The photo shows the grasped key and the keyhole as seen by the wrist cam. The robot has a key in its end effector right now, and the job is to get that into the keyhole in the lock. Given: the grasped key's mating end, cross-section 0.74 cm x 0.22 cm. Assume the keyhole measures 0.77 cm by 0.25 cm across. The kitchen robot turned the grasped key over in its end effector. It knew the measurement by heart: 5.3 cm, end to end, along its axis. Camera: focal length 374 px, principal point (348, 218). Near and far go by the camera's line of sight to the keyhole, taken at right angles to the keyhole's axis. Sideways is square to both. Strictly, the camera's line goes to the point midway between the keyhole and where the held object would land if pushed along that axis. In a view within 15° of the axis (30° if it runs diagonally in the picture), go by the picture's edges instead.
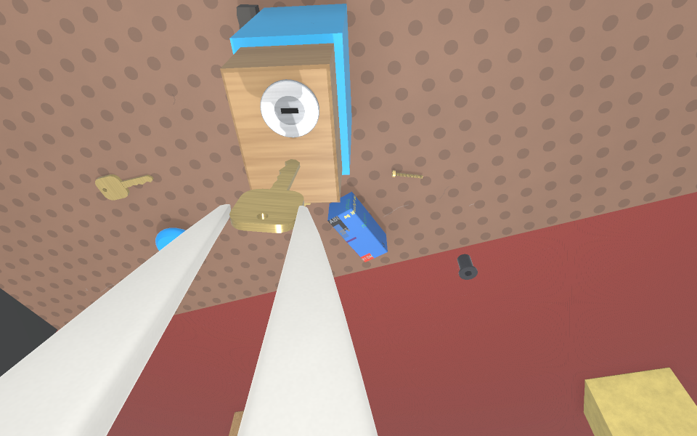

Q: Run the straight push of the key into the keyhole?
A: No. Tilt the key's tail end 6° to the right and 3° away from the viewer, pivoting on its leading end. Turn it 4° anticlockwise, as seen from its tail end. Shift the key 8.2 mm to the left and 18.0 mm toward the viewer. Then push it straight in.
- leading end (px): (293, 161)
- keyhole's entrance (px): (289, 110)
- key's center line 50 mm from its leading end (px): (261, 222)
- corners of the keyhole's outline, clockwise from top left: (280, 108), (297, 107), (298, 113), (281, 113)
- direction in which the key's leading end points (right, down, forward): [0.09, -0.54, 0.83]
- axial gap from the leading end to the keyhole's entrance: 9.8 mm
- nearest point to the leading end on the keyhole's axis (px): (286, 120)
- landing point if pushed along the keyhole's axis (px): (296, 151)
